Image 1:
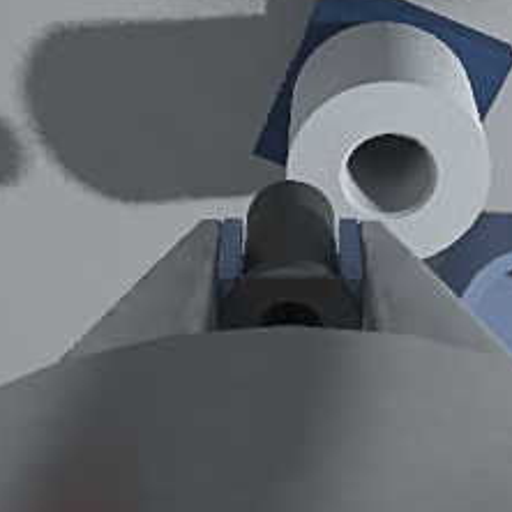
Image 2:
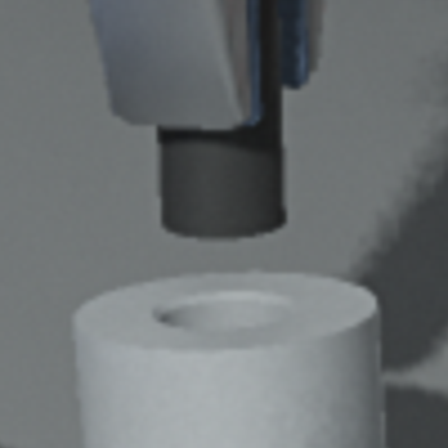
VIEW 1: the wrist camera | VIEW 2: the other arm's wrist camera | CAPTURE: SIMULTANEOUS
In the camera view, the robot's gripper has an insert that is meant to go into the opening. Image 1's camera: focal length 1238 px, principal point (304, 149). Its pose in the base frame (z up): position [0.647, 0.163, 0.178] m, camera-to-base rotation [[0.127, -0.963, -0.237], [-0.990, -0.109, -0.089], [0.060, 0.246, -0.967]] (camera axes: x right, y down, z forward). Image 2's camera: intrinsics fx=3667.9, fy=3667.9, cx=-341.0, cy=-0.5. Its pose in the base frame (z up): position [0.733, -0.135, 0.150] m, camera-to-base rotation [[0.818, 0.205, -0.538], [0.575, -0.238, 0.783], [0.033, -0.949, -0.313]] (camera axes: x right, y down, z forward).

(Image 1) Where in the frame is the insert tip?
(290, 220)
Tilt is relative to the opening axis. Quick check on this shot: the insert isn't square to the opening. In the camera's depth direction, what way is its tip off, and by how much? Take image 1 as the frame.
Away from the camera, 2°
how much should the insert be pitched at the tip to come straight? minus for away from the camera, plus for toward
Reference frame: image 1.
+2°
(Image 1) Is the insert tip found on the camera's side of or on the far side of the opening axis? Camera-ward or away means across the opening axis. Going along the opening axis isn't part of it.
Far side
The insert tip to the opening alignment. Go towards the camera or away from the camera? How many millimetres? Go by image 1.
3.7 mm towards
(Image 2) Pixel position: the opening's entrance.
(224, 310)
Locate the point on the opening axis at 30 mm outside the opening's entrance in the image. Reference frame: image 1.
(400, 299)
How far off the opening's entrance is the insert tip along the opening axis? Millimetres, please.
4.7 mm
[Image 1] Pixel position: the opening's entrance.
(388, 176)
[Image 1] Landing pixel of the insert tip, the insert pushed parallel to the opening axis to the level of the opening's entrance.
(291, 203)
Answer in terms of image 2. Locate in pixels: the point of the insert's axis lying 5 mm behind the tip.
(221, 169)
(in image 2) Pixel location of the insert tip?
(223, 222)
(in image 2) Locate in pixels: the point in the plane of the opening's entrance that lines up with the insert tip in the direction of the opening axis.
(227, 272)
